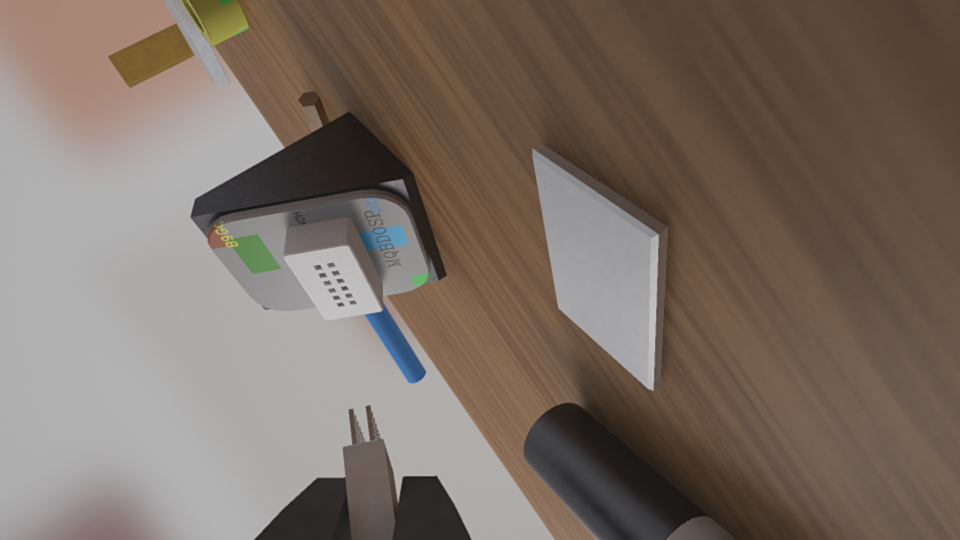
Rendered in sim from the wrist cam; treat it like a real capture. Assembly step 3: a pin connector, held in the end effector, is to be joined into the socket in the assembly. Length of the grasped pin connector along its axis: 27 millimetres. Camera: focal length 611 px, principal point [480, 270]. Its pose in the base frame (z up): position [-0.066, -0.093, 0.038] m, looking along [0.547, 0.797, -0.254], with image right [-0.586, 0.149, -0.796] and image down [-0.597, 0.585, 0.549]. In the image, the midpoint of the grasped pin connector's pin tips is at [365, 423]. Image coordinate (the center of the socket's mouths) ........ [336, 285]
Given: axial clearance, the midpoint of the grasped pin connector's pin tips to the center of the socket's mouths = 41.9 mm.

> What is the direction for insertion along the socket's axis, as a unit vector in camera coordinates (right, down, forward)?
[-0.10, -0.79, 0.60]

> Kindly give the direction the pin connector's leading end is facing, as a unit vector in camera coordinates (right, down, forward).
[-0.22, -0.81, 0.55]

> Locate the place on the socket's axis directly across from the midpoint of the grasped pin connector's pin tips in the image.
[327, 437]

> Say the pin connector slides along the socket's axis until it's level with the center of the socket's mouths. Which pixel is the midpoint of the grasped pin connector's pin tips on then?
[367, 270]

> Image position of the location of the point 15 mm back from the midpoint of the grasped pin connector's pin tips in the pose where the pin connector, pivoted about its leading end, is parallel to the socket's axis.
[363, 493]

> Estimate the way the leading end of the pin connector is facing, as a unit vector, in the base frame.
[0.91, -0.07, -0.41]

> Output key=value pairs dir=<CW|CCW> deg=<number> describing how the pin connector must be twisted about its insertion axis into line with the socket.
dir=CCW deg=9.7

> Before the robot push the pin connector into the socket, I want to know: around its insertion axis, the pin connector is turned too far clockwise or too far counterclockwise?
Too far clockwise

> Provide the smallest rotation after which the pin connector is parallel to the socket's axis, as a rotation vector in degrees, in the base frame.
[2, 7, 3]

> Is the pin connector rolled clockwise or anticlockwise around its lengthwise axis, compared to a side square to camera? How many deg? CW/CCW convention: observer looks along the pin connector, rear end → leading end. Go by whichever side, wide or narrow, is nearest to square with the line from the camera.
4.6° anticlockwise

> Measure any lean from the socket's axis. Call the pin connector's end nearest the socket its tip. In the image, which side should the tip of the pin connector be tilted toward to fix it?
Right

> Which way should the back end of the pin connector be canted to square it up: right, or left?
It should be canted left.

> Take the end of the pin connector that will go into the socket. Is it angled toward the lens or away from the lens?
Toward the lens

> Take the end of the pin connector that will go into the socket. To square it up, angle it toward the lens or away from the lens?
Away from the lens

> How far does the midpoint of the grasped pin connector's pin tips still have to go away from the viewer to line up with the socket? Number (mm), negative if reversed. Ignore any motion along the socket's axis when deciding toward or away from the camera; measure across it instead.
7.3

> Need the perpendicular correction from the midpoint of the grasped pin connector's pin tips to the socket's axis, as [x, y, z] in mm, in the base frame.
[5.1, 4.3, 8.5]

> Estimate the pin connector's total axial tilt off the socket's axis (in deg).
7.9
